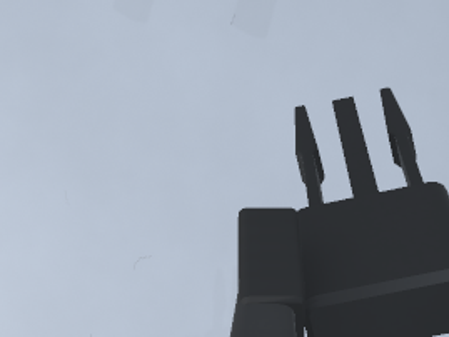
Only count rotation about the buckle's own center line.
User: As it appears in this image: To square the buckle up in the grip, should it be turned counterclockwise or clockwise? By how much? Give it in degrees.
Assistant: clockwise, 13 degrees
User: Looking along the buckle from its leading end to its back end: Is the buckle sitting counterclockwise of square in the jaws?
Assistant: no
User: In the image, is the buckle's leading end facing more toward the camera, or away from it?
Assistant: away
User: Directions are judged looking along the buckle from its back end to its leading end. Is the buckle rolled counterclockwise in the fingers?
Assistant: yes
